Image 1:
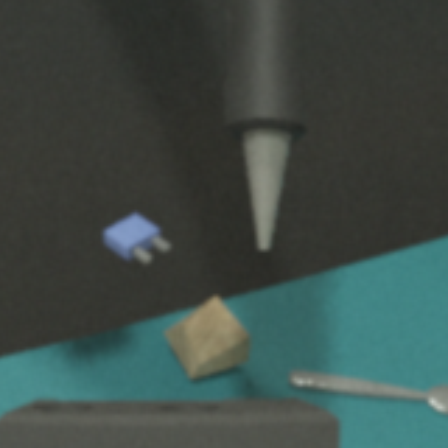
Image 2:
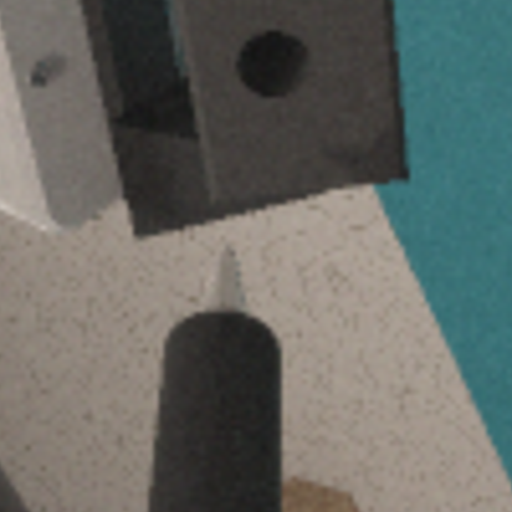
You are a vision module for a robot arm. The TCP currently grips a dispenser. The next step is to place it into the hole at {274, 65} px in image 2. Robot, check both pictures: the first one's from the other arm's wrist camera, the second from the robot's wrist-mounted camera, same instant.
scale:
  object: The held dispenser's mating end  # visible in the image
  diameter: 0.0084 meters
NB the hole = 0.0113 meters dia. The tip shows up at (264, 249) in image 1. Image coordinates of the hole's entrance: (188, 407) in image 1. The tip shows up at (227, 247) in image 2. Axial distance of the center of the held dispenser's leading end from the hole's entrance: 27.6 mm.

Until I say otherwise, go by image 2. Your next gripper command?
Tilt the dispenser's rear end 3 deg nearer to the camera, pivoting on its tip. Shift the dispenser 6.4 mm to the right and 13.9 mm nearer to the camera. Then push it straight in.
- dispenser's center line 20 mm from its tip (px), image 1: (266, 136)
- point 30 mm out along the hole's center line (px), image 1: (187, 242)
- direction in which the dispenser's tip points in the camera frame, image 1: [-0.04, 0.99, -0.12]
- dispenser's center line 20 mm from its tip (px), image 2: (222, 346)
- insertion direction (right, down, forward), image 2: [0.04, -0.52, 0.85]
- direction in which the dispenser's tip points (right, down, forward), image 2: [0.05, -0.56, 0.82]
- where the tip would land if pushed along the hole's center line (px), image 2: (231, 143)
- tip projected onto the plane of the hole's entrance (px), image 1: (266, 411)
